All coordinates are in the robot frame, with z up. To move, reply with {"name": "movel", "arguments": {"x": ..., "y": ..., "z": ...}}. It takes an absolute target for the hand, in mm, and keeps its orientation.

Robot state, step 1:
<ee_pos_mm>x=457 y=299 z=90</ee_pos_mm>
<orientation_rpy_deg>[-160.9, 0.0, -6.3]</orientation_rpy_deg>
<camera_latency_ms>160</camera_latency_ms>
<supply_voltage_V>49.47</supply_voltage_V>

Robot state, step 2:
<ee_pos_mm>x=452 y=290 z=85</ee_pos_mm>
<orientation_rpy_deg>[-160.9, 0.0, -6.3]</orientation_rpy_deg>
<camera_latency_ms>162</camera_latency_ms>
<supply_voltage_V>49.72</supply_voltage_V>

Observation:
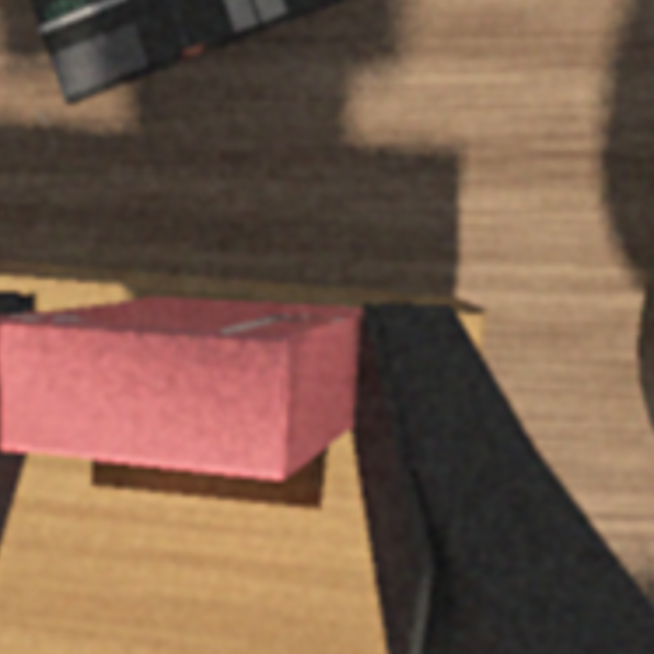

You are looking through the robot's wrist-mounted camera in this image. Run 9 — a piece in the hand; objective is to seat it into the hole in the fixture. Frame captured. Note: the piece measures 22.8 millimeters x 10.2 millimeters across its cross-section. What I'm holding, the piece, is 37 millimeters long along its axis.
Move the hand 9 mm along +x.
{"name": "movel", "arguments": {"x": 461, "y": 290, "z": 85}}
